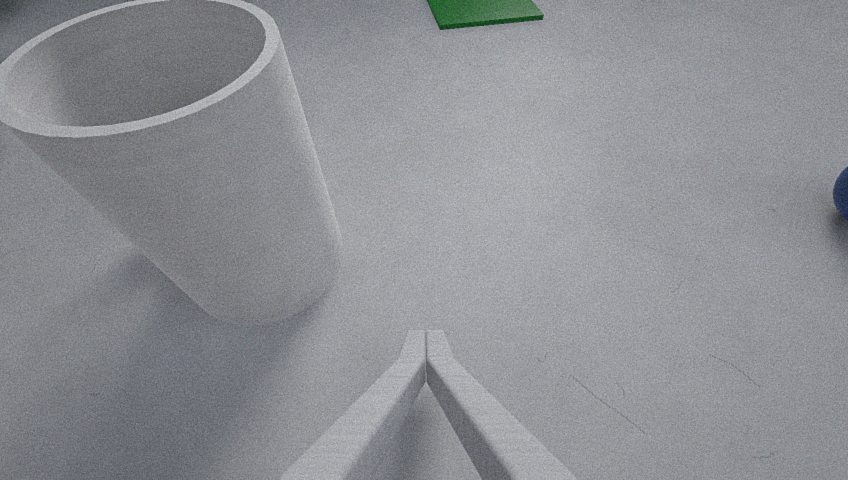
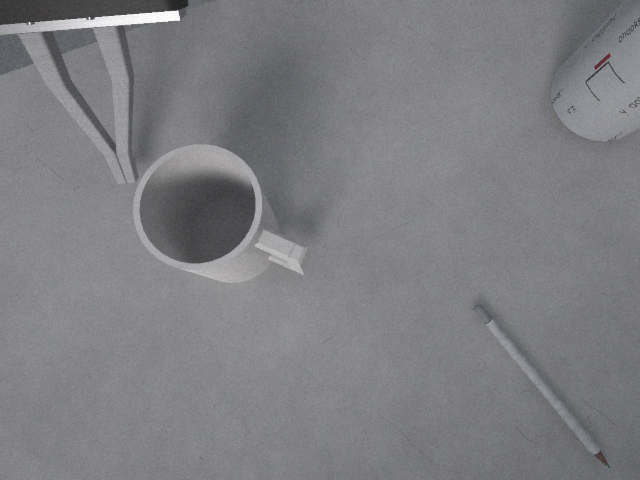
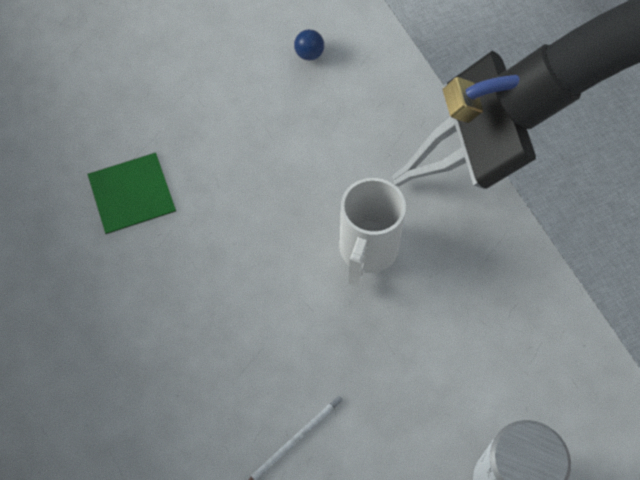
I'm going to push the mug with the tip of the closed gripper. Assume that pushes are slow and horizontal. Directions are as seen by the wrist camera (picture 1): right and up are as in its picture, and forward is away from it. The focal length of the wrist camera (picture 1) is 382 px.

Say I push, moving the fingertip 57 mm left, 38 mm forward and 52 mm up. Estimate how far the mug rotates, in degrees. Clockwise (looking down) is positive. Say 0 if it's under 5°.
-23
